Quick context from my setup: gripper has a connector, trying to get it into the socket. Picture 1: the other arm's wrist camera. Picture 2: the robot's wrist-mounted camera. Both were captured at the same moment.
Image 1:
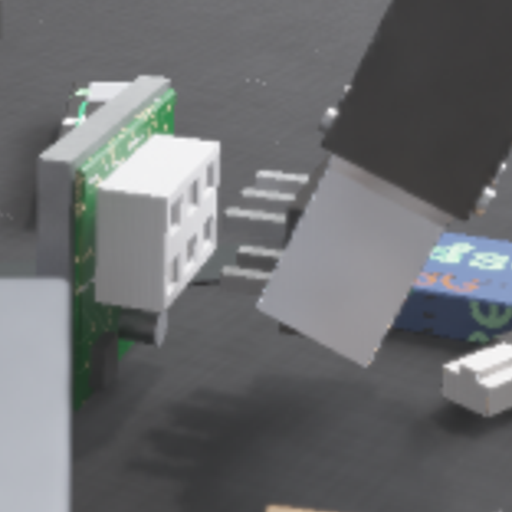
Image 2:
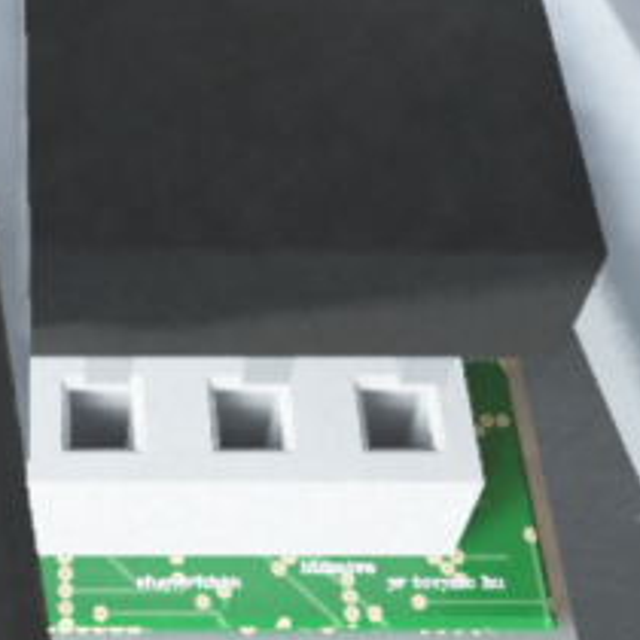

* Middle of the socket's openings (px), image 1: [192, 224]
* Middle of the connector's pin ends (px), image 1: [240, 228]
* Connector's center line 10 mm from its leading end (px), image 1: [290, 235]
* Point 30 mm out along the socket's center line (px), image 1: [341, 245]
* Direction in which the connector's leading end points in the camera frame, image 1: [-0.94, -0.14, 0.31]
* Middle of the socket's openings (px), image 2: [244, 346]
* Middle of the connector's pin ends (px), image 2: [255, 293]
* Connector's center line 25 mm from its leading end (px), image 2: [292, 109]
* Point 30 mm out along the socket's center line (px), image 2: [285, 141]
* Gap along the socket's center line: 10 mm
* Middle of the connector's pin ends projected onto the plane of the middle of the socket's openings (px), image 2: [243, 353]
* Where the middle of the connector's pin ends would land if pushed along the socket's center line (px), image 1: [192, 221]

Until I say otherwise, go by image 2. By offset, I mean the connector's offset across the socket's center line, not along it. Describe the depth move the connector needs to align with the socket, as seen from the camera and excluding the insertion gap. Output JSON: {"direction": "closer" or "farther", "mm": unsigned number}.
{"direction": "farther", "mm": 1}

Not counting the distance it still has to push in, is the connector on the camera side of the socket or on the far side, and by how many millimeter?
On the camera side, 1 mm.

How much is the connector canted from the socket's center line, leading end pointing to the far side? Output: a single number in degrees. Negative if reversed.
0

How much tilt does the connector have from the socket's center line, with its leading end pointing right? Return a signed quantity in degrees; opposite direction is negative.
0
